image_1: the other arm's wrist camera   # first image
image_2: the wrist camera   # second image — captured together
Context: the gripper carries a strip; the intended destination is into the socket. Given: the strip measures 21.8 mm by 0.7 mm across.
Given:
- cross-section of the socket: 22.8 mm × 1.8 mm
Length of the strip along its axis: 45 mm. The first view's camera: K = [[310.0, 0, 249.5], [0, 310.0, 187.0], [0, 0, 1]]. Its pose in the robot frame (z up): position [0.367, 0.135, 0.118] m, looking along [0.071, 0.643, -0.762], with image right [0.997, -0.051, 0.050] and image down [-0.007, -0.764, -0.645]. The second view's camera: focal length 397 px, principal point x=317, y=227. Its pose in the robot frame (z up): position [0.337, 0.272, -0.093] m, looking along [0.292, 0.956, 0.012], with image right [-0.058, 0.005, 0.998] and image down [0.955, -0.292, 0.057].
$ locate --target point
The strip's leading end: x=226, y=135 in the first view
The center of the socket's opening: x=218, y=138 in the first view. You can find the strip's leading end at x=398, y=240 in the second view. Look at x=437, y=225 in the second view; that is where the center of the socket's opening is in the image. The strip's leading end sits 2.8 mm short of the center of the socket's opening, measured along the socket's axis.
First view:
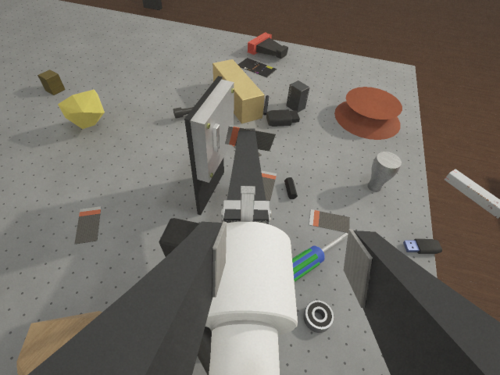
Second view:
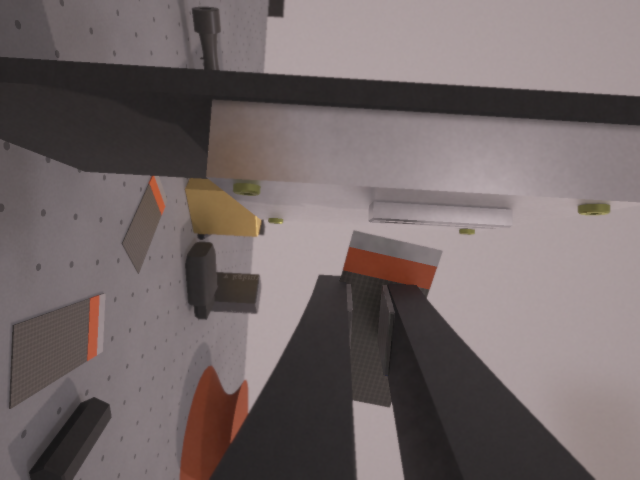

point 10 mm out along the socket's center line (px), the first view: x=228, y=141
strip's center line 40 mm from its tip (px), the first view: x=267, y=142
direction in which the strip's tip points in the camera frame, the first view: [-0.97, -0.14, -0.18]
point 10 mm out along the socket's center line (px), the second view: x=436, y=274
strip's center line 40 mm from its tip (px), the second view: x=354, y=384
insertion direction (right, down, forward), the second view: [0.06, -1.00, 0.08]
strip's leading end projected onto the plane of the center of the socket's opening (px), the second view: x=398, y=228
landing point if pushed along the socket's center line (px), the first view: x=223, y=134

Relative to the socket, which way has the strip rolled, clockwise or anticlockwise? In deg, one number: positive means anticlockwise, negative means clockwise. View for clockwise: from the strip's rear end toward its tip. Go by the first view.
-3

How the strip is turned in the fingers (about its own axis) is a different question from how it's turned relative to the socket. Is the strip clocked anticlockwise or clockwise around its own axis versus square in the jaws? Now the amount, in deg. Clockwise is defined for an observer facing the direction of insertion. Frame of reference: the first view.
clockwise, 4°

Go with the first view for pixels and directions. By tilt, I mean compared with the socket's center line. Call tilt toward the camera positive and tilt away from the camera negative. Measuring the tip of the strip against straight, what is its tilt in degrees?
+21°

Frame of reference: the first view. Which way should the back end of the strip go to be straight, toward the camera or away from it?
Toward the camera, by 21°.

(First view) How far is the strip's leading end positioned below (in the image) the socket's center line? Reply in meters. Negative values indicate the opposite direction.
-0.0051

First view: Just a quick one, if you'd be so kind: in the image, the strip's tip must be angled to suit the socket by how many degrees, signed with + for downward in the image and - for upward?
-5°

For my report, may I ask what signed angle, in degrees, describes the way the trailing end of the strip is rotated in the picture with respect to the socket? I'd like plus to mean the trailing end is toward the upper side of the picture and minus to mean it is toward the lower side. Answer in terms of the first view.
+5°

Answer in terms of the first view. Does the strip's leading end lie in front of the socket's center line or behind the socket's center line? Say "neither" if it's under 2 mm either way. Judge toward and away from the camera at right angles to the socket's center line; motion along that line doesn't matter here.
behind

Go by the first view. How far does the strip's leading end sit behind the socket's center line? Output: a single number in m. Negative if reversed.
0.0129
